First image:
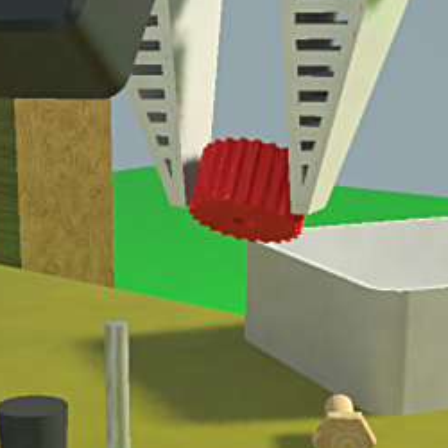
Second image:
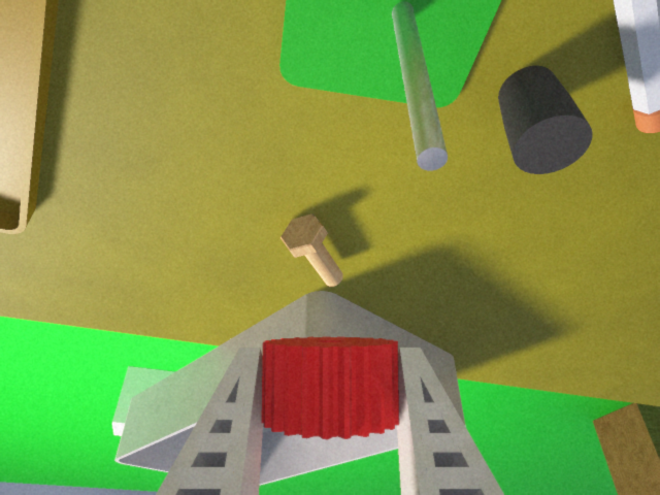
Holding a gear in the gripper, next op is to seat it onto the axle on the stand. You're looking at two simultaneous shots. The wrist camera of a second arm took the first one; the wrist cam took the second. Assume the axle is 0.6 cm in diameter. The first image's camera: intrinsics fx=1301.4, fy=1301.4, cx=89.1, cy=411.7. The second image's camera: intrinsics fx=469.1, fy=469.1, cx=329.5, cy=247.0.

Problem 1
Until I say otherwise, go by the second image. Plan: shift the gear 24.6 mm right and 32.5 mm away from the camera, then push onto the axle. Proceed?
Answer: No. That move goes the wrong way. Swing the gear's rear end 4 deg right and 31 deg towards the camera, pivoting on its leading end. Move the gear 24.6 mm right and 32.5 mm towards the camera. Then guide it straight on.
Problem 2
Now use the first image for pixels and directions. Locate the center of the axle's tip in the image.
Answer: [115, 323]
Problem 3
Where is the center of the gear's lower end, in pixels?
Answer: [244, 222]
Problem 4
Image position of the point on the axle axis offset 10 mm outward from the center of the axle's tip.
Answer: [115, 285]
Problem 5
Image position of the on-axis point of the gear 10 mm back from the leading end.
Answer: [252, 187]
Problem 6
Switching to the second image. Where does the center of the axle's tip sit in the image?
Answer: [432, 159]
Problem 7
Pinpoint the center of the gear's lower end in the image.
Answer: [330, 341]
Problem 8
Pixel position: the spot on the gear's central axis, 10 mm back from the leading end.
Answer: [330, 386]
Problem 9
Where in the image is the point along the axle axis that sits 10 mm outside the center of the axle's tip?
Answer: [439, 195]
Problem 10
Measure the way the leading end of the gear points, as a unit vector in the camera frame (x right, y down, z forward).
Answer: [0.00, -0.99, 0.12]
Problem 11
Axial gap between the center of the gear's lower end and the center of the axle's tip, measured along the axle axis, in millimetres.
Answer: 21.8 mm
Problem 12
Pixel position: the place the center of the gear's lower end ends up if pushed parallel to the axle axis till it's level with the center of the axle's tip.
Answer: [330, 264]
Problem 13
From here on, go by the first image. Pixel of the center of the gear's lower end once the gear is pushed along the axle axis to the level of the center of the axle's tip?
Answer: [243, 301]
